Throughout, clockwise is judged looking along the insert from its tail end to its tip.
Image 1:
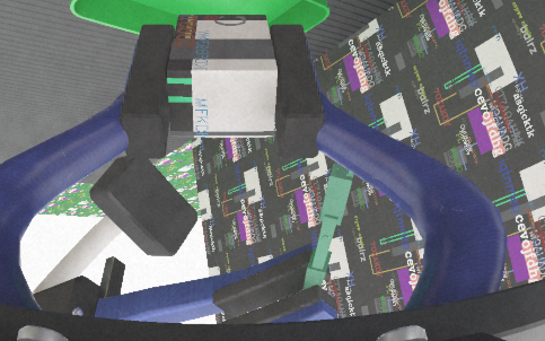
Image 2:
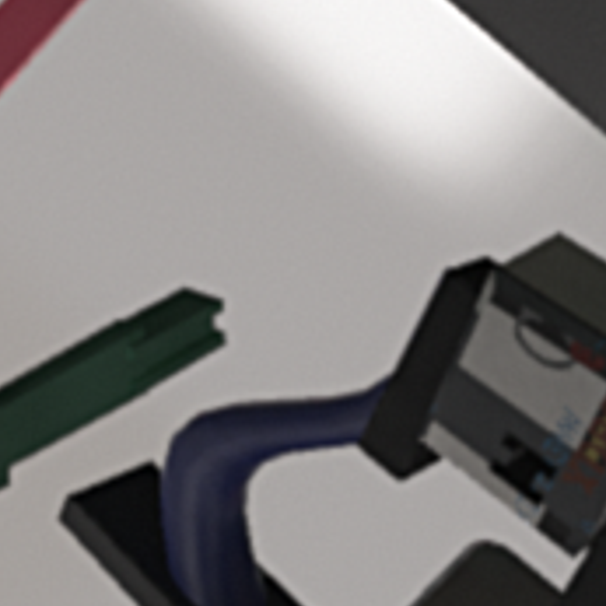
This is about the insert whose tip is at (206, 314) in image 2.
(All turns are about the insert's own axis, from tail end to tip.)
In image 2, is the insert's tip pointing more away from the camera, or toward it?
Away
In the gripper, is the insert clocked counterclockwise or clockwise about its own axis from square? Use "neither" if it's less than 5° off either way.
Counterclockwise
